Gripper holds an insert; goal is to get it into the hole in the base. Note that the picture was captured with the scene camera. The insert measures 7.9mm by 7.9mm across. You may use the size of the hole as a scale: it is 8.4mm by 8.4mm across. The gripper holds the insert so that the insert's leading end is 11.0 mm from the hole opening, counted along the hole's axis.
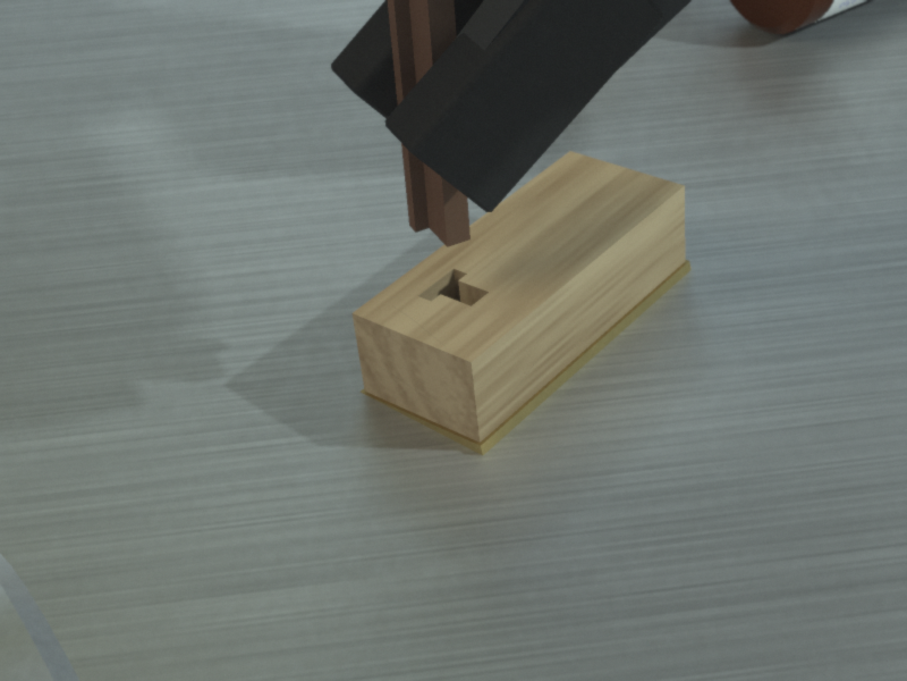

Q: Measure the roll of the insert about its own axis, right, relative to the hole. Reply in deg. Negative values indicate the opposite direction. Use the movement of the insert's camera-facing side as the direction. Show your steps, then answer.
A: Across its tip, its midline runs from (421, 238) to (470, 222)
Matched to the hole, that would run from (428, 243) to (463, 217)
So it's rolled about 24° left
So: -24

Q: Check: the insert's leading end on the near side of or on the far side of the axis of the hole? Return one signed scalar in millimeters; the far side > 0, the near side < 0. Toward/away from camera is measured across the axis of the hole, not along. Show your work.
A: Tip at (446, 230), hole at (457, 290)
Gap along the axis ≈ 11.0 mm
Pushed straight in, it lands at (453, 293)
Its miss has a component of 2.7 px to the near side
Scale that way ≈ 3.83 px/mm
Offset = 2.7 / 3.83 = 0.7 mm
So: -0.7

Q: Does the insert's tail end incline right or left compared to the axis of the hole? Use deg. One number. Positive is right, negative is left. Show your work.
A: Tip at (446, 230)
30 mm back along its center line: (430, 38)
If it were straight, that would be at (424, 37)
The difference has a component of 6.4 px right
At about 7.62 px/mm, that's 6.4 / 7.62 = 0.8 mm
Its tail end leans asin(0.8 / 30) = 2° that way, so its tip points left
So: +2

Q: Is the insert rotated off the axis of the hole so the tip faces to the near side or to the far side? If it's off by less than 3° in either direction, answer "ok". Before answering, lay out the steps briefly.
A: If it were straight, the insert would be seen about 58° from end-on
It's seen about 57° from end-on
Its tail end leans 58 - 57 = 1° to the near side, so its tip points to the far side
So: ok

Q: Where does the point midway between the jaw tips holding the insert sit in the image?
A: (408, 139)

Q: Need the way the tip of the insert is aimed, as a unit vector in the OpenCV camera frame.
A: [0.06, 0.79, 0.61]

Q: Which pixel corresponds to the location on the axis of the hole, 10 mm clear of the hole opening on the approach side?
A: (451, 233)
